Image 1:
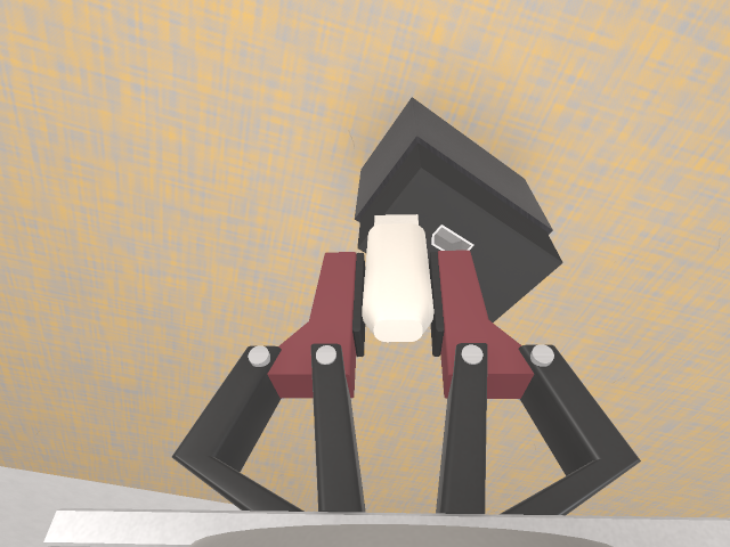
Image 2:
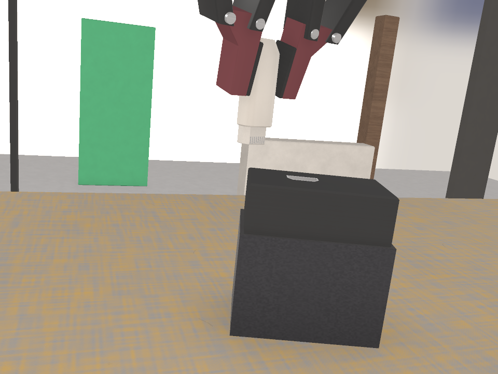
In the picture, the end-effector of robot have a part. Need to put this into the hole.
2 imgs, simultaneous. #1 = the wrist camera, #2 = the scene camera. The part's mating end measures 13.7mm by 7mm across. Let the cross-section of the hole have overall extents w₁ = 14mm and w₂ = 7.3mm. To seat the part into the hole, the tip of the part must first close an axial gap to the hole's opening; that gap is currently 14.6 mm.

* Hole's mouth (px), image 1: [450, 243]
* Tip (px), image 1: [396, 223]
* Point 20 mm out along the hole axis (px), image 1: [456, 275]
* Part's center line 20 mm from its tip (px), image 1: [396, 259]
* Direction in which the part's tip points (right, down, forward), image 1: [0.03, -0.60, 0.80]
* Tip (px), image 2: [252, 143]
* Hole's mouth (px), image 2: [302, 178]
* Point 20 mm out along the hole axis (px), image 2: [307, 138]
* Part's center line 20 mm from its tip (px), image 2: [256, 102]
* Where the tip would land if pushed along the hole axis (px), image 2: [249, 172]
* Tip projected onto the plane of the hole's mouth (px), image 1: [395, 202]
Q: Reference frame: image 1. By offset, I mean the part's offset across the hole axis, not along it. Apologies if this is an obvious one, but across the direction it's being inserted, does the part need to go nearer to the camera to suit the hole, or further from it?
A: further
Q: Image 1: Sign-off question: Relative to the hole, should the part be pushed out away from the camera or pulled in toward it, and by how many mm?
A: Out away from the camera, 19.8 mm
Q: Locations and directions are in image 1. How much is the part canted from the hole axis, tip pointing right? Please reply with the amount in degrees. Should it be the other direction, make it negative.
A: 0.0
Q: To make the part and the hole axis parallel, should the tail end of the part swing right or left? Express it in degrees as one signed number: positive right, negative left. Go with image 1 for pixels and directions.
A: 0.0
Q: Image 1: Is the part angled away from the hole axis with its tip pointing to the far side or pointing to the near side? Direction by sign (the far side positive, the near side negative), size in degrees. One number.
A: 0.0
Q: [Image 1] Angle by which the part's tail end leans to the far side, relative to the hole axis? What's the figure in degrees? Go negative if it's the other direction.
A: 0.0
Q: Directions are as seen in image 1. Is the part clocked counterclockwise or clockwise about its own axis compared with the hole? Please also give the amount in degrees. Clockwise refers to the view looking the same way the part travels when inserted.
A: 36.1° counterclockwise
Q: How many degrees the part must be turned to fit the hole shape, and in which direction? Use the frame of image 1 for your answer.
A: 36.1° clockwise
